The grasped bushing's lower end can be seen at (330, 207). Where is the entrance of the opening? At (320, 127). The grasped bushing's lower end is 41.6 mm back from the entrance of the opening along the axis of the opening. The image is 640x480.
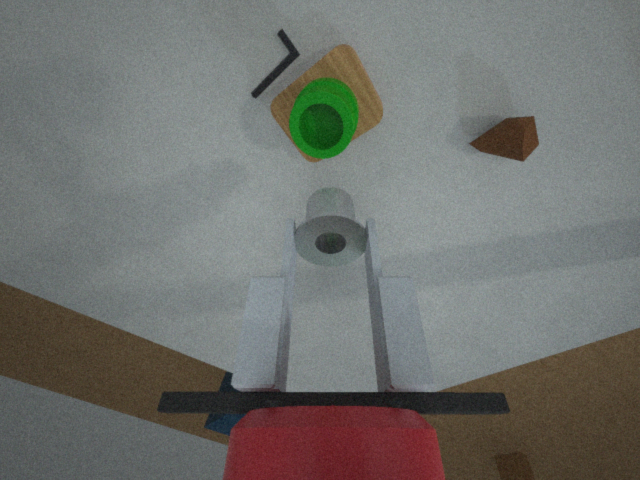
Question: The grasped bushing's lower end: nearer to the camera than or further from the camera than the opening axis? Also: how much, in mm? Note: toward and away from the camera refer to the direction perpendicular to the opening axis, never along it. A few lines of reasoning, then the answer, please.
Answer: Leading end at (330, 207), opening at (320, 127)
Gap along the axis ≈ 41.6 mm
Pushed straight in, it lands at (337, 173)
Its miss has a component of 38.7 px further from the camera
Scale that way ≈ 1.47 px/mm
Offset = 38.7 / 1.47 = 26.3 mm
Final answer: 26.3 mm further
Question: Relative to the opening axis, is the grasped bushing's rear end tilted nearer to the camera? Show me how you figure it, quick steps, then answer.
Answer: Leading end at (330, 207)
20 mm back along its center line: (330, 231)
If it were straight, that would be at (325, 228)
The difference has a component of 1.6 px further from the camera
At about 1.52 px/mm, that's 1.6 / 1.52 = 1.1 mm
Its rear end leans asin(1.1 / 20) = 3° that way, so its leading end points nearer to the camera
Final answer: No
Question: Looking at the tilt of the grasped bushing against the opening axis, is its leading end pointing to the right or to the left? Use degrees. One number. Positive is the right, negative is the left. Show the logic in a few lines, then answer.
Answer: Leading end at (330, 207)
20 mm back along its center line: (330, 231)
If it were straight, that would be at (325, 228)
The difference has a component of 5.5 px to the right
At about 1.93 px/mm, that's 5.5 / 1.93 = 2.8 mm
Its rear end leans asin(2.8 / 20) = 8° that way, so its leading end points to the left
Final answer: -8
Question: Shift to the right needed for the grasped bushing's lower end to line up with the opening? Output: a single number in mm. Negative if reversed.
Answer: -18.5
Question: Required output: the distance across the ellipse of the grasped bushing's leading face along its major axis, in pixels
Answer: 47
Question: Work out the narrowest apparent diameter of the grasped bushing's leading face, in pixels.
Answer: 37
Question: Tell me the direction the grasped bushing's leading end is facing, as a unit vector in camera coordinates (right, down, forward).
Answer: [0.00, -0.71, 0.71]
